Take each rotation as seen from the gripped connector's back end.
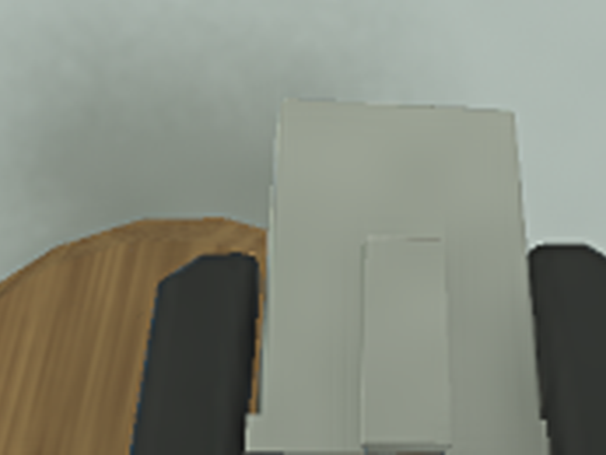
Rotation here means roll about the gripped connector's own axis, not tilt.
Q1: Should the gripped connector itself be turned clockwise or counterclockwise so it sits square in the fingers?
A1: counterclockwise
